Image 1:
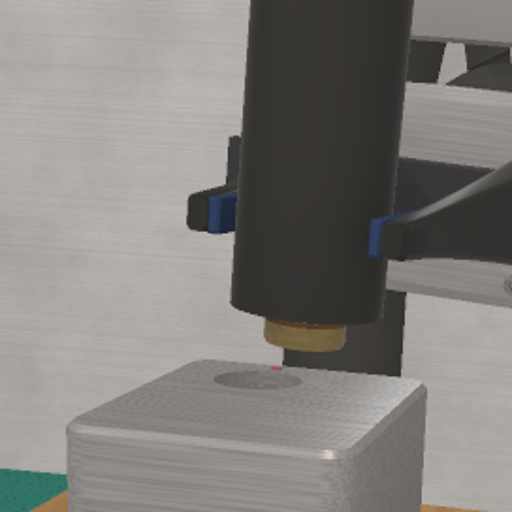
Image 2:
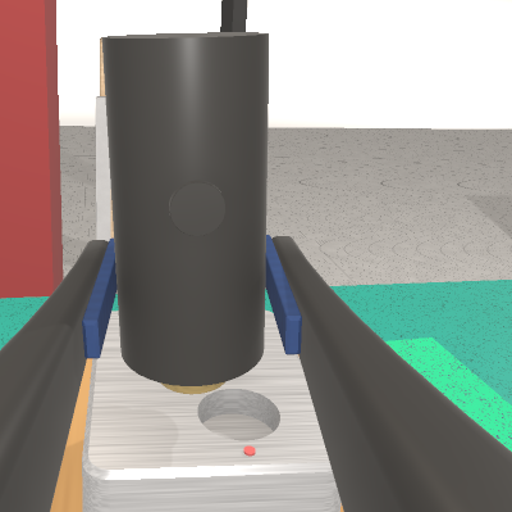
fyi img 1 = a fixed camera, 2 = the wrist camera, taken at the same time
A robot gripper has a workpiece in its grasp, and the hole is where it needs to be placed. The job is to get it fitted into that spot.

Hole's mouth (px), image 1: (257, 380)
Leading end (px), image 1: (304, 342)
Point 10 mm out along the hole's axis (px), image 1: (259, 322)
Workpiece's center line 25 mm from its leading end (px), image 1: (316, 192)
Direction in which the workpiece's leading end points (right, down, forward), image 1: [-0.10, 0.95, 0.29]
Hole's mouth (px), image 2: (238, 412)
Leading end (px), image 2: (193, 372)
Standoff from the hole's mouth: 7.5 mm
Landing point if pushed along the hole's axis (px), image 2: (191, 408)
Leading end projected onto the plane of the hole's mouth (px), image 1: (302, 386)

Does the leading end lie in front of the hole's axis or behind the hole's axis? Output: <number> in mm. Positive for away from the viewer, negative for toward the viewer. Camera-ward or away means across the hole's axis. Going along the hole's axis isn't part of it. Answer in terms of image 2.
0.2

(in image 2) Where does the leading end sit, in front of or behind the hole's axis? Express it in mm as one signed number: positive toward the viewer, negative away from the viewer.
-0.2

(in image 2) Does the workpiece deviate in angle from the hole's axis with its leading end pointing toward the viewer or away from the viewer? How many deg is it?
0°

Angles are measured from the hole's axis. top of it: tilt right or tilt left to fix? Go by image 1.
left

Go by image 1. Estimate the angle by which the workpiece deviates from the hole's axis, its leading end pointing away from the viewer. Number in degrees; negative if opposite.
1
